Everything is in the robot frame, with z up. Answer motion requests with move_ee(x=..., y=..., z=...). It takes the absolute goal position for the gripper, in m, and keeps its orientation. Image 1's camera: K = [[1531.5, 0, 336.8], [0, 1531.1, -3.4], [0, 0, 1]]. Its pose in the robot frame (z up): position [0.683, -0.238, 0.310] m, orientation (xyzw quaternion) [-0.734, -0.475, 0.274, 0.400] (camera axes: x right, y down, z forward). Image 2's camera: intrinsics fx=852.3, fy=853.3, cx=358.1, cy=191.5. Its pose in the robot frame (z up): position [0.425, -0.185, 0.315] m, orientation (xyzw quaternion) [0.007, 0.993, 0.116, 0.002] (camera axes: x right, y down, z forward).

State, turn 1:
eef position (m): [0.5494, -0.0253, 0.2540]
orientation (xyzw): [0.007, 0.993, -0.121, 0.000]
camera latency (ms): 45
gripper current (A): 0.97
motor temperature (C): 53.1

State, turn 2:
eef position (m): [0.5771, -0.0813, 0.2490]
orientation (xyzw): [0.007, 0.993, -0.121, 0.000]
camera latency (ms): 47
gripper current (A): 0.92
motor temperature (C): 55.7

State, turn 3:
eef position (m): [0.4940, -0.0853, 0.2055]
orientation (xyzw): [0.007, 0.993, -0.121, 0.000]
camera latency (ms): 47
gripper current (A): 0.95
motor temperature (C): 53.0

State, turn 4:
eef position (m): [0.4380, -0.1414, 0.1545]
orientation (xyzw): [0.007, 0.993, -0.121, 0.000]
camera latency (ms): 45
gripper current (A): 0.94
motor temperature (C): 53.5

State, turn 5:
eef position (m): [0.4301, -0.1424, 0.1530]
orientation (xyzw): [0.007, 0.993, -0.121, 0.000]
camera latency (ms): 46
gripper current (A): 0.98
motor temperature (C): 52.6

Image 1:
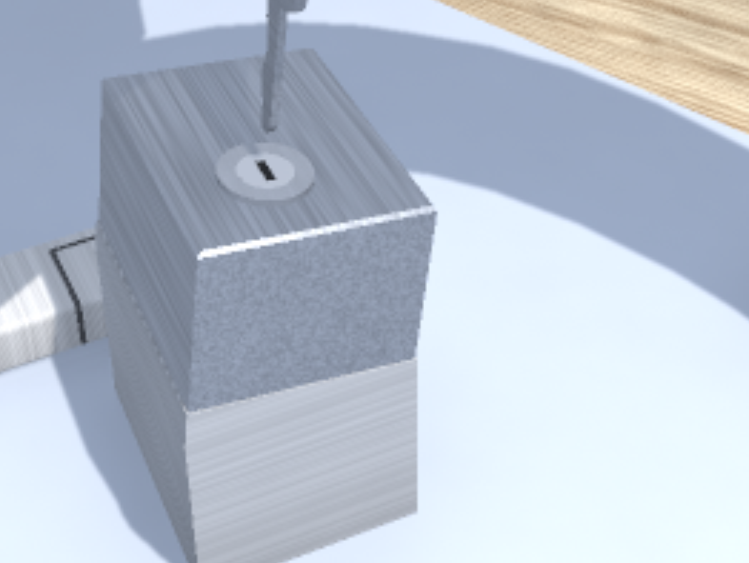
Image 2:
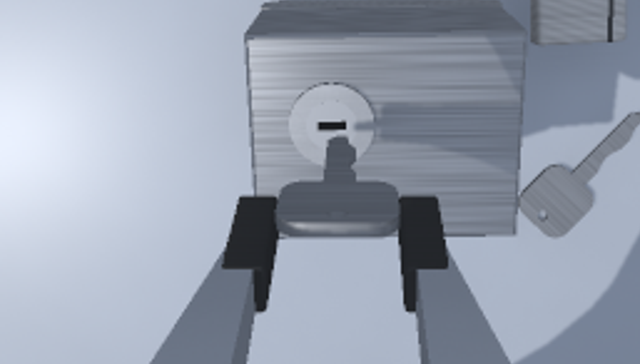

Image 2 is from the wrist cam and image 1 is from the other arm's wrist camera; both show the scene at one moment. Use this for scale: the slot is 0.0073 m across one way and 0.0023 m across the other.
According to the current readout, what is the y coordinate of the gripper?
-0.1424
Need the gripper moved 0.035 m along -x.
move_ee(x=0.3951, y=-0.1424, z=0.1530)
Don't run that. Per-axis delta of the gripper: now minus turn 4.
[-0.0079, -0.0010, -0.0015]
